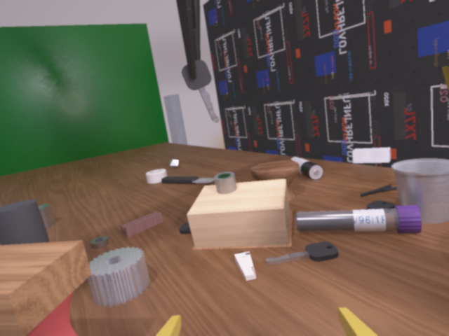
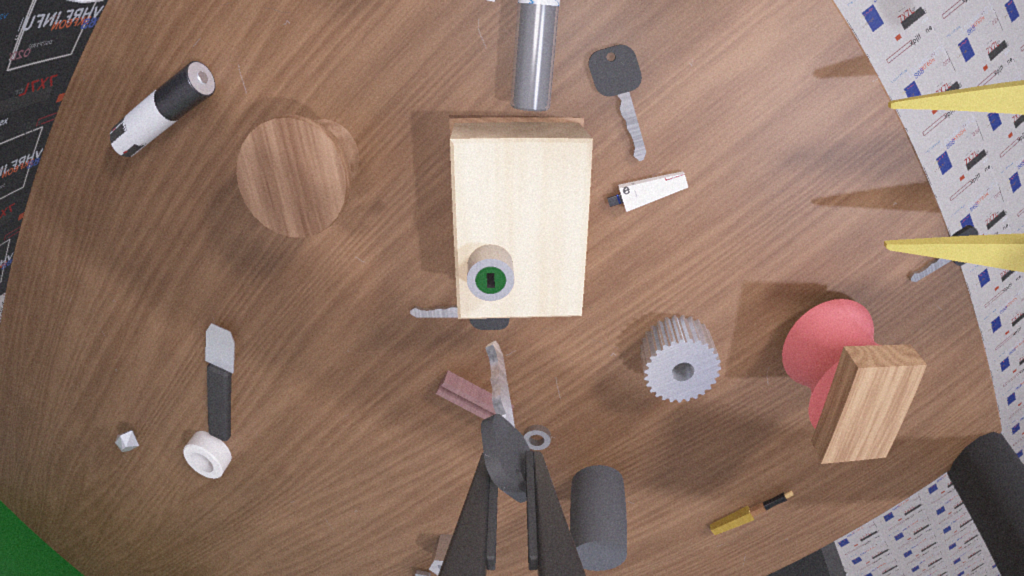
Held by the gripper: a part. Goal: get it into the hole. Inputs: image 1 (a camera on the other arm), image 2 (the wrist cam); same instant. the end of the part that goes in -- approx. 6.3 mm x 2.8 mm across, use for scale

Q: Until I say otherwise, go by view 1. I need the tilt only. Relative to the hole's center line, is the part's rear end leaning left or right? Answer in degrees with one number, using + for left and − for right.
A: 12
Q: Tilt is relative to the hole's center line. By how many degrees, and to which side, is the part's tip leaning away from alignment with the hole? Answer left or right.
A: 12 degrees, right
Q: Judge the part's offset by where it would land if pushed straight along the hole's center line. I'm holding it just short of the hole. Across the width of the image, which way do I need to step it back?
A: To the left.
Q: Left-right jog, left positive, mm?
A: 3.2 mm
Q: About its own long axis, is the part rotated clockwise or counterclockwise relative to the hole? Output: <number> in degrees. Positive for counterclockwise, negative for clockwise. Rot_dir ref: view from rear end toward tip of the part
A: 31
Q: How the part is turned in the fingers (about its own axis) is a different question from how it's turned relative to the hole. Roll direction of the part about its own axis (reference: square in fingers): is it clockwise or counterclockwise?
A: Counterclockwise
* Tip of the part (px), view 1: (217, 122)
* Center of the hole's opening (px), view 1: (224, 175)
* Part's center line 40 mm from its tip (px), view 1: (197, 77)
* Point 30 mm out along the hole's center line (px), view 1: (217, 144)
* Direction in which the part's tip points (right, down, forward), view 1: [0.38, 0.85, 0.36]
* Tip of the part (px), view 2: (492, 344)
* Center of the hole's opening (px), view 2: (490, 280)
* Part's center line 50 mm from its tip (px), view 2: (514, 484)
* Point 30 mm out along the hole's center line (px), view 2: (491, 320)
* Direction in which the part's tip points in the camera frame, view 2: [-0.13, -0.63, 0.76]
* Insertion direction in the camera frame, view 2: [-0.05, -0.47, 0.88]
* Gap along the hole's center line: 49.4 mm
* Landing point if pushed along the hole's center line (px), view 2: (490, 272)
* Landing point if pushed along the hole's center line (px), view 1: (227, 175)
